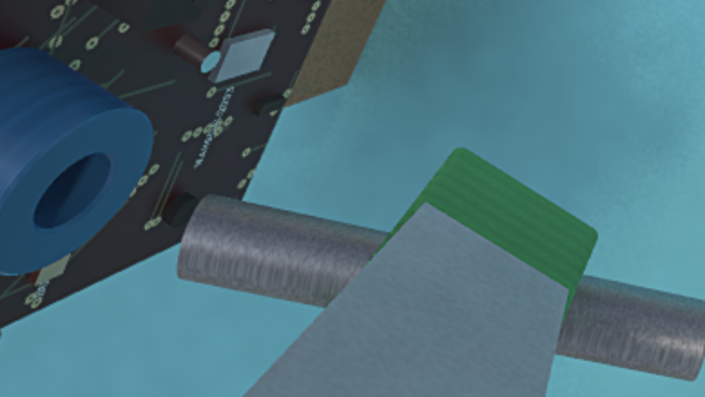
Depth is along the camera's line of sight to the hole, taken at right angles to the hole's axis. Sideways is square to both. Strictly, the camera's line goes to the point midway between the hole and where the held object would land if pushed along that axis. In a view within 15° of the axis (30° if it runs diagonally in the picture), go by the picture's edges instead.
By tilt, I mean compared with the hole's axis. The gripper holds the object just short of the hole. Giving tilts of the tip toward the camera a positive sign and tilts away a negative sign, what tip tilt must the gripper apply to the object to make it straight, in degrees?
-7.6°
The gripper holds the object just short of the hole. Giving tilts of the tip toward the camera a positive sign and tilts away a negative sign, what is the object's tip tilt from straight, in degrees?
+7.6°
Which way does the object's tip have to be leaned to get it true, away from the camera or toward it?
Away
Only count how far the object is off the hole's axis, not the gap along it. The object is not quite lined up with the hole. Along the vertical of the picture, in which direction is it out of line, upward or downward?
Upward
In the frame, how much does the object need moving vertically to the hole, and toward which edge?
2.9 mm, toward the bottom edge
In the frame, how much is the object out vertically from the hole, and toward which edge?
2.9 mm, toward the top edge
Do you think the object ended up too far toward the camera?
Yes
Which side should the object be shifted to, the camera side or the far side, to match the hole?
The far side, 2.2 mm.
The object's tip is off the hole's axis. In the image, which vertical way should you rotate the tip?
Up
